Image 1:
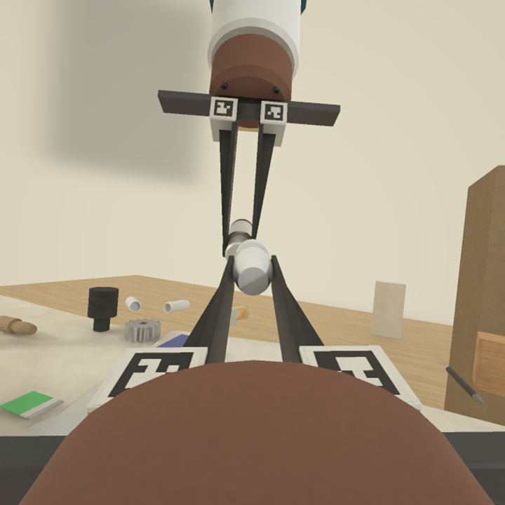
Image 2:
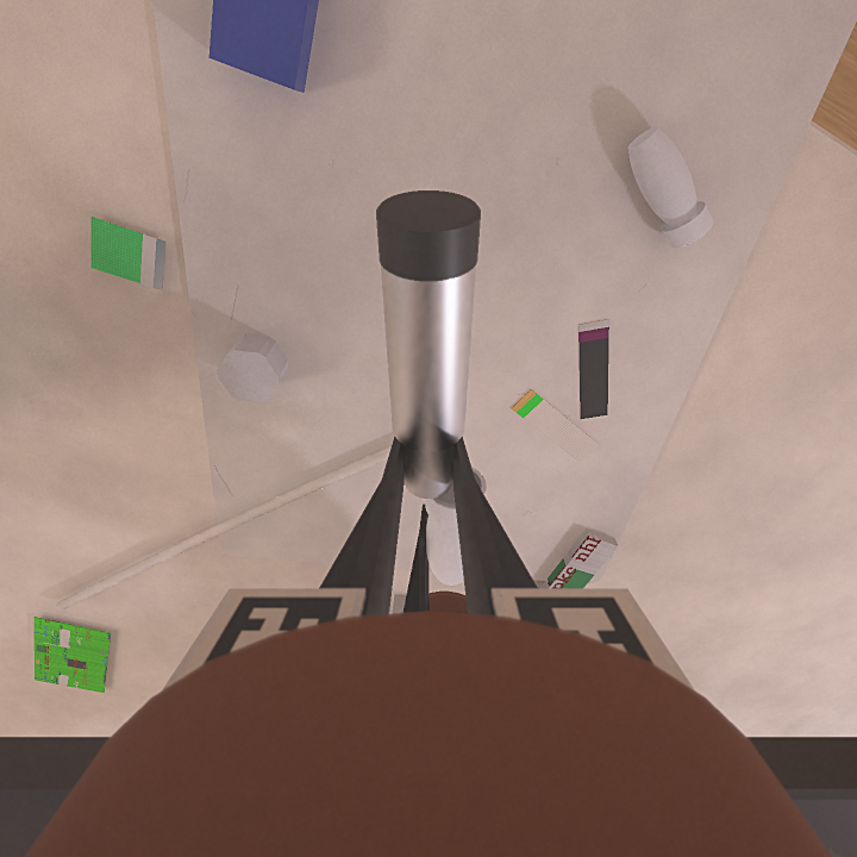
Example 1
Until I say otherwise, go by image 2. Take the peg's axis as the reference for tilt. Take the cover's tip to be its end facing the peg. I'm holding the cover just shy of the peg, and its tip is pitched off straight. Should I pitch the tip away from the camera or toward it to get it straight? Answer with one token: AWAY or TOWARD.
TOWARD

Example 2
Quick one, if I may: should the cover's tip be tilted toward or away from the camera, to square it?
Toward

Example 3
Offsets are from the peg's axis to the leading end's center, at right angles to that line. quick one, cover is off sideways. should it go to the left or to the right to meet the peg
to the left

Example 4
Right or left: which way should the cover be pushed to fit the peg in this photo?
It should be pushed to the left.

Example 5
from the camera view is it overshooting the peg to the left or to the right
to the right
